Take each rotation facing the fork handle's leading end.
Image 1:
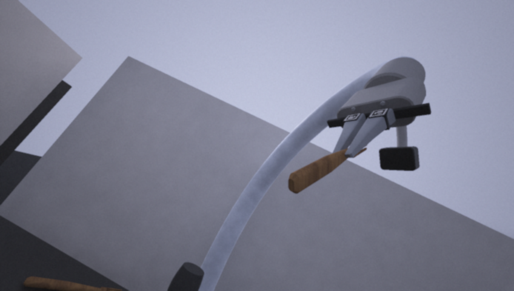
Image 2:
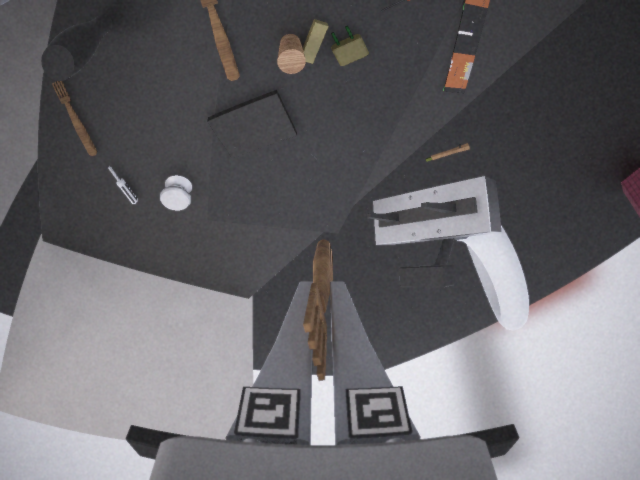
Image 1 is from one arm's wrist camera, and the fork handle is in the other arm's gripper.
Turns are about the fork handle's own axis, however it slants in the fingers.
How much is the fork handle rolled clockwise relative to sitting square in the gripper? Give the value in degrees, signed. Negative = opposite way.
13

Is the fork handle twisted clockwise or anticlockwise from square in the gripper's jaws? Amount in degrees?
Clockwise, 13 degrees
